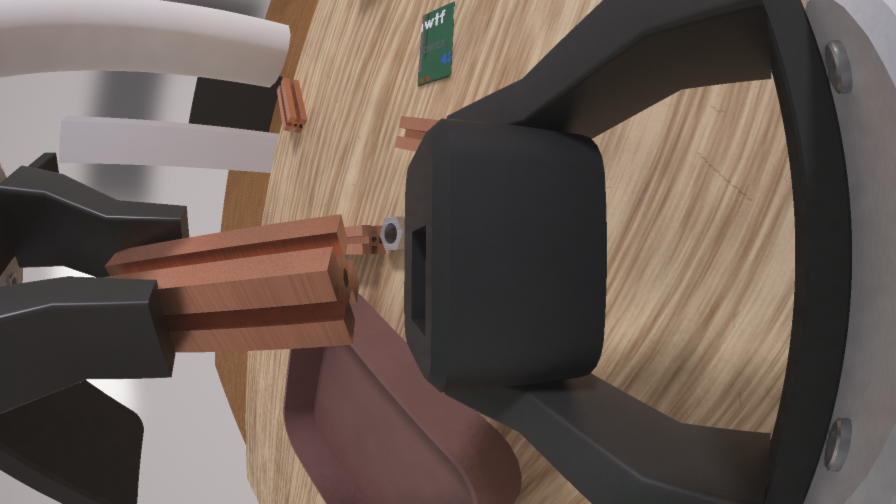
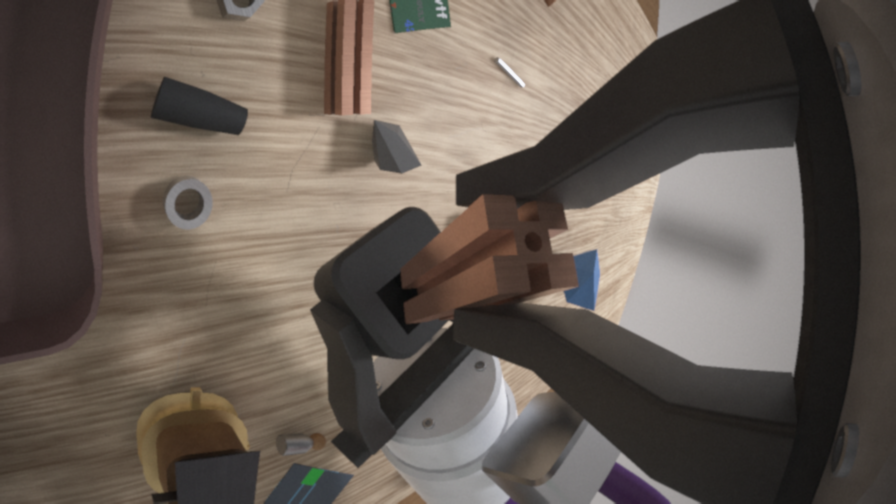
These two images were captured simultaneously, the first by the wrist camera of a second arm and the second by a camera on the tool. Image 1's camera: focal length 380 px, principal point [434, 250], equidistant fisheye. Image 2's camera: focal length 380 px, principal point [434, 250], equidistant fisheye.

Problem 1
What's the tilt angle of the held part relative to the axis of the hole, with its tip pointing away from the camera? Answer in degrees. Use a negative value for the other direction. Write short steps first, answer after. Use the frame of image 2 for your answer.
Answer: Tip at [429, 294]
50 mm back along its center line: [527, 244]
If it were straight, that would be at [575, 264]
The difference has a component of 37.3 px nearer to the camera
At about 3.91 px/mm, that's 37.3 / 3.91 = 9.5 mm
Its tail end leans asin(9.5 / 50) = 11° that way, so its tip points further from the camera
Final answer: 11
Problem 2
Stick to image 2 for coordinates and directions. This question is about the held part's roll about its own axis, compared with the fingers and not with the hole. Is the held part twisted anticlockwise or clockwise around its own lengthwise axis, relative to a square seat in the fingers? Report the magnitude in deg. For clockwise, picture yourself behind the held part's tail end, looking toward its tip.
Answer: Anticlockwise, 3°
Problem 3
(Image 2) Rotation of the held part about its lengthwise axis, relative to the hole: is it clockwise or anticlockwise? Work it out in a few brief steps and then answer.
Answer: Across its tip, its midline runs from [426, 267] to [432, 321]
Matched to the hole, that would run from [412, 273] to [446, 314]
So it's rolled about 35° clockwise
Final answer: Clockwise
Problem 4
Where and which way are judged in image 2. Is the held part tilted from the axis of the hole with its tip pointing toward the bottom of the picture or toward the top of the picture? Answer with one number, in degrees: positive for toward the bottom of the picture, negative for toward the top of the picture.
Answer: 5
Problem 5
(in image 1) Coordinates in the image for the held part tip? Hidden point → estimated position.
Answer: [345, 278]
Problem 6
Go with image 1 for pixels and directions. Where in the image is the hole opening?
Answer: [417, 278]
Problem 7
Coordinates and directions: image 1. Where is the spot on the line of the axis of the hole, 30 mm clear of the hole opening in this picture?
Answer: [236, 276]
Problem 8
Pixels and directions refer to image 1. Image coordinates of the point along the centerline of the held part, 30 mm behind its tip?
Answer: [192, 293]
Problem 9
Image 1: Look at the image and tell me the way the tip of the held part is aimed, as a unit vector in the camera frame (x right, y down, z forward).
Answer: [0.99, -0.12, 0.01]
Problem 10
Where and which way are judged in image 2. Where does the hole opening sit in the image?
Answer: [410, 297]
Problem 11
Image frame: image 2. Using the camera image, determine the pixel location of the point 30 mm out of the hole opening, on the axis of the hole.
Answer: [468, 286]
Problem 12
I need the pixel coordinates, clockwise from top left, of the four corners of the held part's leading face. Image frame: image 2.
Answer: [400, 268], [451, 266], [457, 318], [405, 323]
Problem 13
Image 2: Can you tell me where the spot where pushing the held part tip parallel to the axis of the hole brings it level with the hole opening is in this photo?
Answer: [410, 297]
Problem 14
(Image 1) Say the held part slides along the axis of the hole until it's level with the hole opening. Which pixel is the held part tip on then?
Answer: [417, 278]
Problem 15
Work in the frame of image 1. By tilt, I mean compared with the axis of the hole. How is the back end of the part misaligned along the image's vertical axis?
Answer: Tilted down
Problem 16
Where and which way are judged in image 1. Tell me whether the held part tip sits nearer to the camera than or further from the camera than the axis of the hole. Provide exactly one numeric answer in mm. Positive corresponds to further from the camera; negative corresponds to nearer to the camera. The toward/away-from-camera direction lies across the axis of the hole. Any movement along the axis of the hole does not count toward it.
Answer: 0.0
